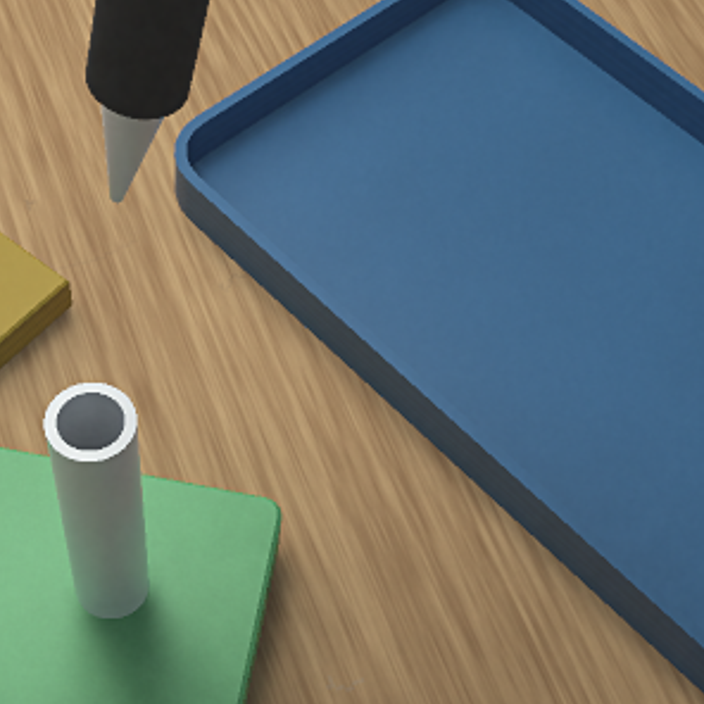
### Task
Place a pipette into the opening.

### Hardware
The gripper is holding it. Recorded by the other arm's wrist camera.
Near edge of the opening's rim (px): (93, 451)
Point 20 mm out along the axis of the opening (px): (79, 341)
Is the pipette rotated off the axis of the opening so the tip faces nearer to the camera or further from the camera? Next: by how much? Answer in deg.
Nearer, 3°
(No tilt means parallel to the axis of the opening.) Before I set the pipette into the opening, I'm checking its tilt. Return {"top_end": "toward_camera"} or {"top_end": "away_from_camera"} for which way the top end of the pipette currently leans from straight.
{"top_end": "away_from_camera"}
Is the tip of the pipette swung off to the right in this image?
No.
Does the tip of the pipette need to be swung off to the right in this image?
Yes.
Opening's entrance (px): (90, 421)
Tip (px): (116, 197)
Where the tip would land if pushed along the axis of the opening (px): (128, 347)
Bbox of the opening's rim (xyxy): [56, 392, 124, 451]
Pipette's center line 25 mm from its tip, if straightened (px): (104, 50)
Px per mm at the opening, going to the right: 7.2
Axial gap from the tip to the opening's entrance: 33 mm
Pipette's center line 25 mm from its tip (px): (144, 42)
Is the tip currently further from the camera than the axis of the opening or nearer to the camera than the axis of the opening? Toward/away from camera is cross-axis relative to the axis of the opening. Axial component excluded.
Further
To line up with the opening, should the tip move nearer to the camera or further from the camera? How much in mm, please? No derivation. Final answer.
Nearer, 12 mm
